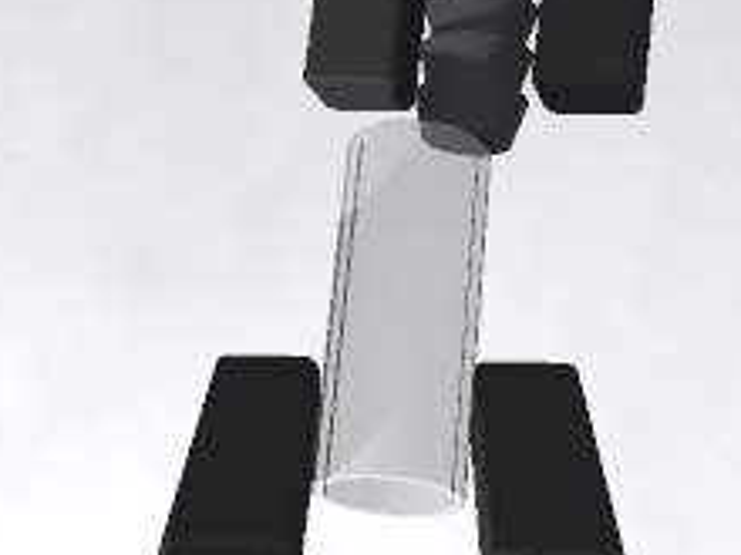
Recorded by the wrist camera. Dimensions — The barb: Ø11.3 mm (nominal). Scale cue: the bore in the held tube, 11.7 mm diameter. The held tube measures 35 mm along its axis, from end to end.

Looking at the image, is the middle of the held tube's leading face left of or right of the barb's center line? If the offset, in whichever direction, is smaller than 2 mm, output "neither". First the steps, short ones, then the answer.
Leading end at (419, 153), barb at (466, 142)
Gap along the axis ≈ 1.8 mm
Pushed straight on, it lands at (421, 135)
Its miss has a component of 45.5 px left
Scale that way ≈ 10.33 px/mm
Offset = 45.5 / 10.33 = 4.4 mm
Final answer: left

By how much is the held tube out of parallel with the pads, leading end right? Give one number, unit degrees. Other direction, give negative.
4

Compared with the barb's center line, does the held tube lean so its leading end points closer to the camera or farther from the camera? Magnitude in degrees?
farther, 11 deg

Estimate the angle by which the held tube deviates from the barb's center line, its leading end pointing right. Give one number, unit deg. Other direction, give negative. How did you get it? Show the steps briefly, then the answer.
Leading end at (419, 153)
30 mm back along its center line: (392, 448)
If it were straight, that would be at (381, 459)
The difference has a component of 9.6 px right
At about 10.87 px/mm, that's 9.6 / 10.87 = 0.9 mm
Its tail end leans asin(0.9 / 30) = 2° that way, so its leading end points left
Final answer: -2

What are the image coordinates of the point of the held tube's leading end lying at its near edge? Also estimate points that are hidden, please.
(421, 118)

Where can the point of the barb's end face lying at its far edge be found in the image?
(464, 155)

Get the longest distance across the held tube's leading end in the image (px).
143 px

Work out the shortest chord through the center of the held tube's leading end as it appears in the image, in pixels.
67 px
